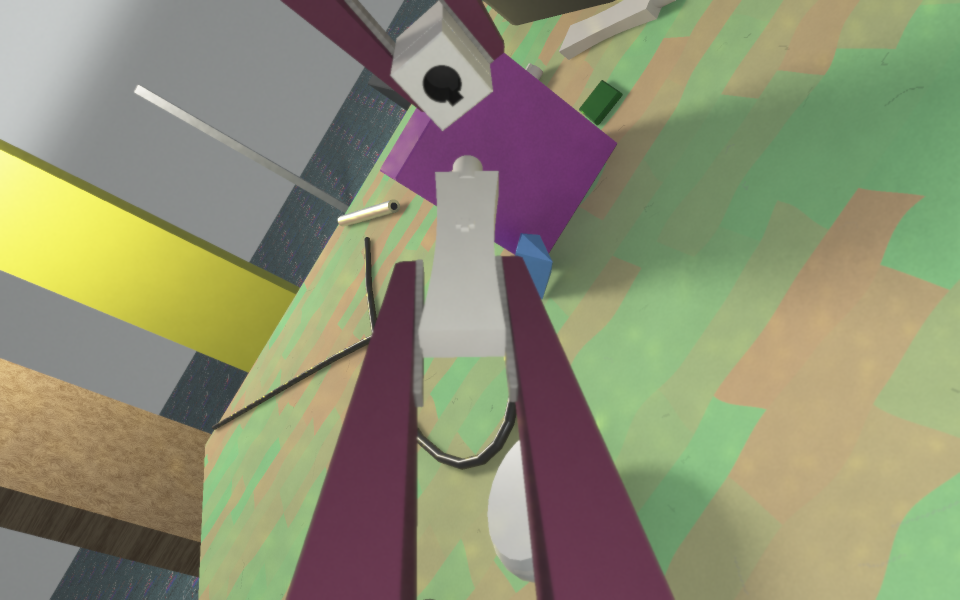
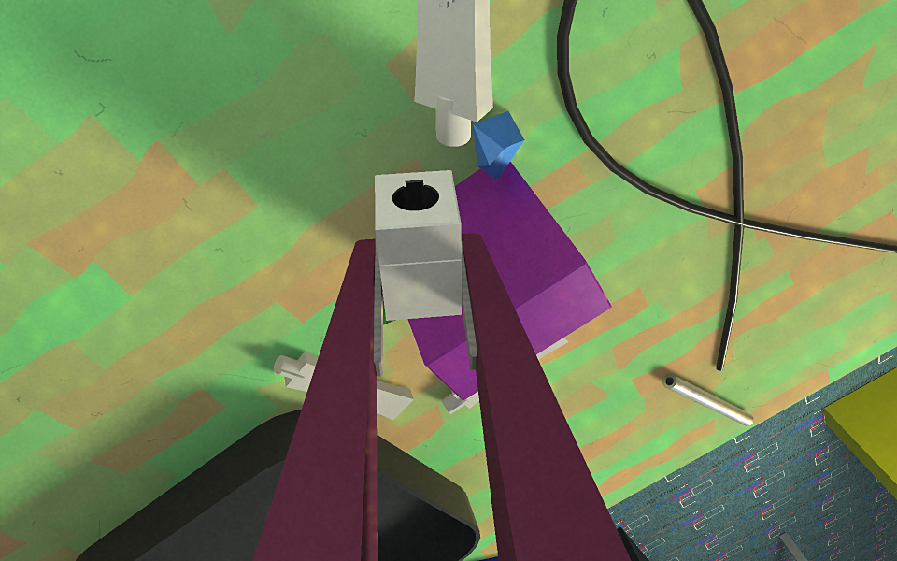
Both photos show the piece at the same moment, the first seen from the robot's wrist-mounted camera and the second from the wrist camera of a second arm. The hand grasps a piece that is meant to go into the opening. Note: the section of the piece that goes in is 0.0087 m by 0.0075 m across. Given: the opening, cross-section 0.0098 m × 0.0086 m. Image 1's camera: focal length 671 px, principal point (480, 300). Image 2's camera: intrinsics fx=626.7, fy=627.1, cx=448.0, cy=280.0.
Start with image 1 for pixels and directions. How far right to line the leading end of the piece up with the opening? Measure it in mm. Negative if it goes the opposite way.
-5.8
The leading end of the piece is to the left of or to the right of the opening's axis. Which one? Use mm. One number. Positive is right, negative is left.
5.8
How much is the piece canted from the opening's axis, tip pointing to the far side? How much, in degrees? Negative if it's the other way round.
2
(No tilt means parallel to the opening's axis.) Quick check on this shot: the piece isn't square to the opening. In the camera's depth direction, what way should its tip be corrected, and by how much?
Toward the camera, 2°
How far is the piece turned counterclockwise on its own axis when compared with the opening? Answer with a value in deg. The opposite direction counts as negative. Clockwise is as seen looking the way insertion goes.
-38
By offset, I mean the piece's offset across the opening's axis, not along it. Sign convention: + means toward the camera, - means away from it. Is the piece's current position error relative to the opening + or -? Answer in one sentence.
The error is -.
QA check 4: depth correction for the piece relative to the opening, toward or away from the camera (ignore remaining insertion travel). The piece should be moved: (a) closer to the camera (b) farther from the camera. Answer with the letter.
a
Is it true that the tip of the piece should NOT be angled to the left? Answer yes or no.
no
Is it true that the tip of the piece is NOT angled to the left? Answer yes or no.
yes
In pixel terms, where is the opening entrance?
(442, 84)
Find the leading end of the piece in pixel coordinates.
(467, 168)
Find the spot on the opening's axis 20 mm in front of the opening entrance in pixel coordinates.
(441, 123)
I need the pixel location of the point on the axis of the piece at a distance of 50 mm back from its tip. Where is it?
(464, 290)
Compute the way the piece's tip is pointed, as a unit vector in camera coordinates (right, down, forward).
[0.00, -0.63, 0.78]
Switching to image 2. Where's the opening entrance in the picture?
(415, 196)
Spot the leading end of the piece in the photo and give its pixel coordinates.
(453, 137)
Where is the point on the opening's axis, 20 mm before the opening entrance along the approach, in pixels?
(409, 100)
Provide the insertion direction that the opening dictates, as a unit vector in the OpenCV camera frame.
[0.02, 0.74, 0.67]
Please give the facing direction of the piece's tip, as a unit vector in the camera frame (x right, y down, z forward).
[0.01, 0.71, 0.71]
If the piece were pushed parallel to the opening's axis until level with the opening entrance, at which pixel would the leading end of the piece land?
(453, 140)
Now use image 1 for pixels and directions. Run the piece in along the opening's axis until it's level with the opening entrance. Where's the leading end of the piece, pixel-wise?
(467, 166)
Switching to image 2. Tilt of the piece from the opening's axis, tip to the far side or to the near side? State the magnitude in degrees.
Far side, 3°
